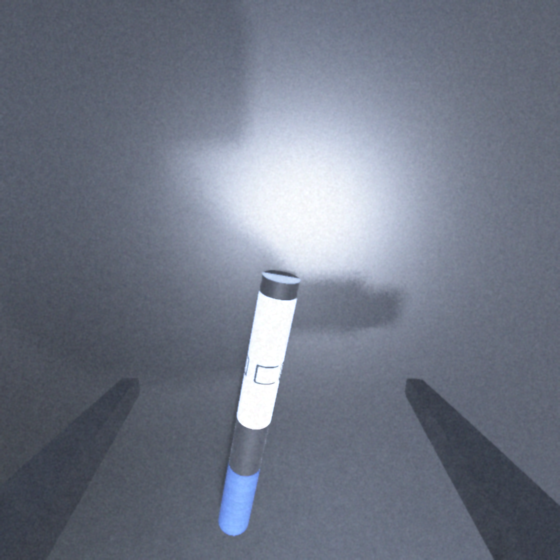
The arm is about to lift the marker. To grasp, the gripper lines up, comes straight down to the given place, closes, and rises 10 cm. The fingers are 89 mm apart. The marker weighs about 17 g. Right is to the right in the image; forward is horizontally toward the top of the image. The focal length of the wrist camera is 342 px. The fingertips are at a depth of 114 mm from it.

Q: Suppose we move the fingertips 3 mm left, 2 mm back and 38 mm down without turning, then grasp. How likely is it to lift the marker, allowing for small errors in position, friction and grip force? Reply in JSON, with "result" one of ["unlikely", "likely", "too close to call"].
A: {"result": "likely"}
